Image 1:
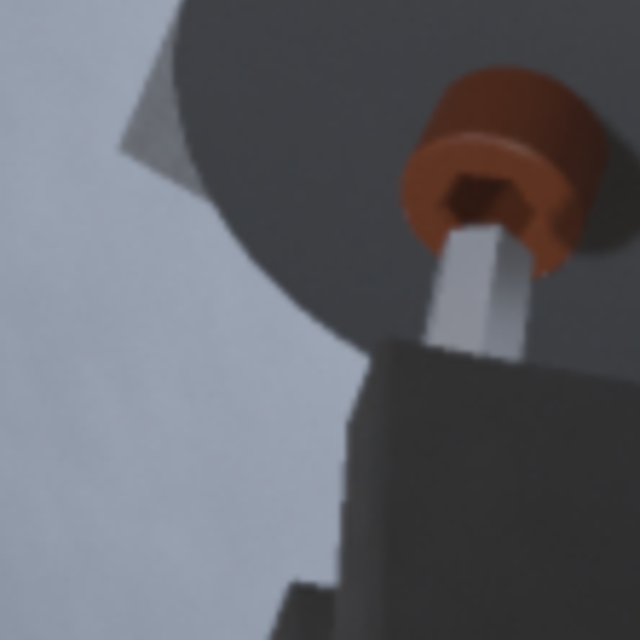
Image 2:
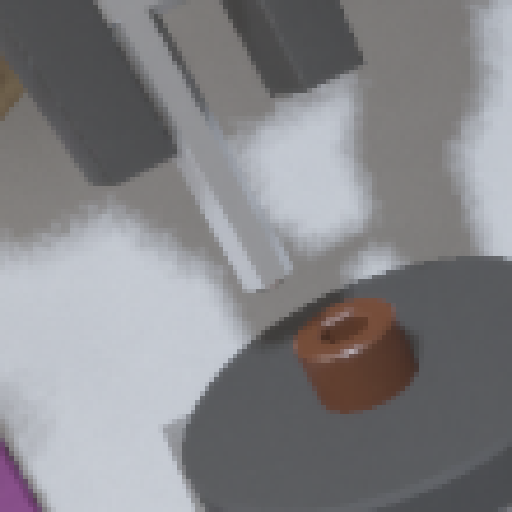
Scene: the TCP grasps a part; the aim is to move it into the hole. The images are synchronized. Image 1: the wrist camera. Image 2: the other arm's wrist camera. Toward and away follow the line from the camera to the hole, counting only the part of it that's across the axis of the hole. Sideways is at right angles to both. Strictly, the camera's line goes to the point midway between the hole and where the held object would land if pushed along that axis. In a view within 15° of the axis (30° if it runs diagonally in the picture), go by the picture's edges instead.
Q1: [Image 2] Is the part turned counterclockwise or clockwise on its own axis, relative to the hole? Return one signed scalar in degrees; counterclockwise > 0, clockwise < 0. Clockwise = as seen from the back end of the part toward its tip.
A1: 9
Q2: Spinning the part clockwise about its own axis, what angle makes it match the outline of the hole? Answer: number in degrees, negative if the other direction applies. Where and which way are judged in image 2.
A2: 9
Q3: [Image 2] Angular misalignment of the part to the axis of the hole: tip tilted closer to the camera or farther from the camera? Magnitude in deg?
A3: Closer, 9°
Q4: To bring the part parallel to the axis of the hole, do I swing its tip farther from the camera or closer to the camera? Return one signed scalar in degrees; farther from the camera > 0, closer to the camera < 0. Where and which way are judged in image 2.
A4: 9
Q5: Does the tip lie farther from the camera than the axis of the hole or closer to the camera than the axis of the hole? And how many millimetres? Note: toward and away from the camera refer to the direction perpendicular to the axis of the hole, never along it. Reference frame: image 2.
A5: Closer, 0.3 mm
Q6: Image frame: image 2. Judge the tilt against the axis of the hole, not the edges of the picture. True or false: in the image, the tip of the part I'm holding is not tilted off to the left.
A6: True
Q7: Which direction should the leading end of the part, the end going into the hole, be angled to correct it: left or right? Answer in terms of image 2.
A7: left
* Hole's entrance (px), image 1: (488, 213)
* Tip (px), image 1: (486, 255)
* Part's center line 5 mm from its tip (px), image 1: (477, 311)
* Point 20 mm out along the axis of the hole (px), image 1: (402, 417)
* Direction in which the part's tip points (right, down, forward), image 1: [0.10, -0.60, 0.79]
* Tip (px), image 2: (270, 281)
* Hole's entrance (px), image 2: (343, 326)
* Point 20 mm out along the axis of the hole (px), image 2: (279, 187)
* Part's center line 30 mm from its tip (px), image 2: (145, 48)
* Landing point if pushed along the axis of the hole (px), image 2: (302, 345)
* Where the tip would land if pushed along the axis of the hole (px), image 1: (523, 164)
